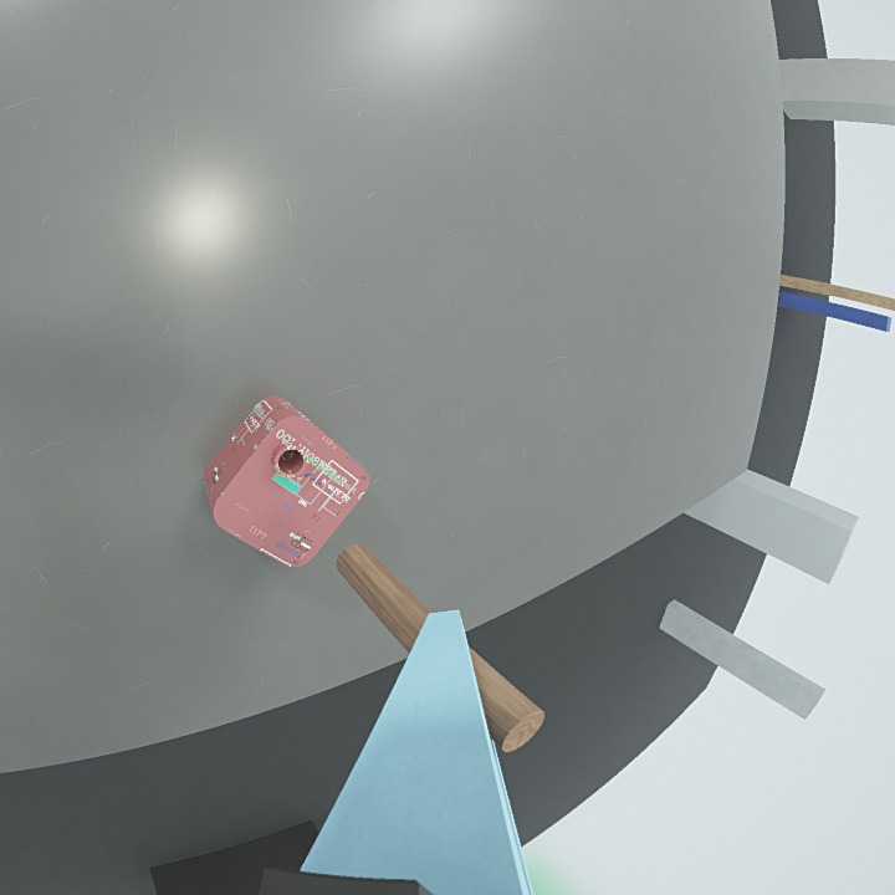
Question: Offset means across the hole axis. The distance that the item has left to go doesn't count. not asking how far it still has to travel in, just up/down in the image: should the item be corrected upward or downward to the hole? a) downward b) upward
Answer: b

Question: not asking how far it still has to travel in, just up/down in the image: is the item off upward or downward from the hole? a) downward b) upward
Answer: a

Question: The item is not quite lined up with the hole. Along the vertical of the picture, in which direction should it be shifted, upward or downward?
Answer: Upward

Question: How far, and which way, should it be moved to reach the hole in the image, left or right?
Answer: 3.5 mm right

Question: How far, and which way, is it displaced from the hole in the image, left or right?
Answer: 3.5 mm left

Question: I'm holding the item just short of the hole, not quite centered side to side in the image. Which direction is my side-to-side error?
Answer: Leftward.

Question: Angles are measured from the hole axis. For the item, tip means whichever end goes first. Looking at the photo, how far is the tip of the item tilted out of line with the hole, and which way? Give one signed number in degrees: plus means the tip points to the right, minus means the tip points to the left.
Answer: -2°

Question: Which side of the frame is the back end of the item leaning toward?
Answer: Right

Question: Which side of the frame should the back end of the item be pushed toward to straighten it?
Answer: Left
